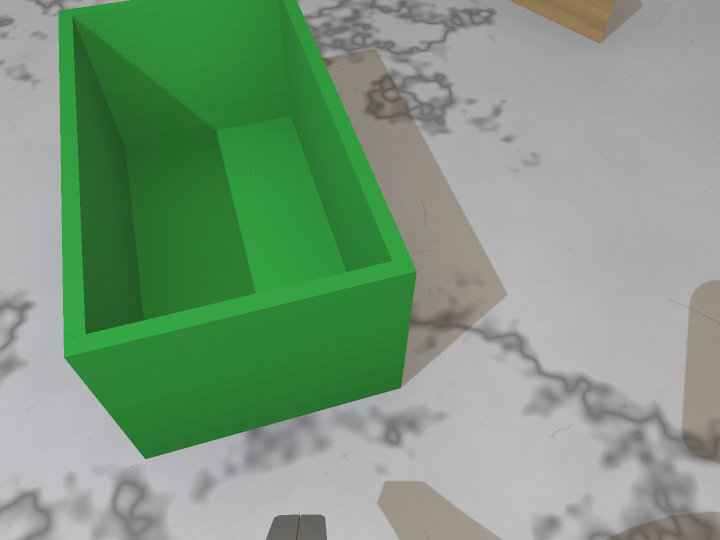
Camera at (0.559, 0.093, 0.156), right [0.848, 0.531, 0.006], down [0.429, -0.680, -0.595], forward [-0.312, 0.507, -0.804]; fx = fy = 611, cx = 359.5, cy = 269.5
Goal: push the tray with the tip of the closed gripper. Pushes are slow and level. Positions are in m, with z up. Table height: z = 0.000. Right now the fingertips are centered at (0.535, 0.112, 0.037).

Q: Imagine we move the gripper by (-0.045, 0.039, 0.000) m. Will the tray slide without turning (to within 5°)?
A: Yes.
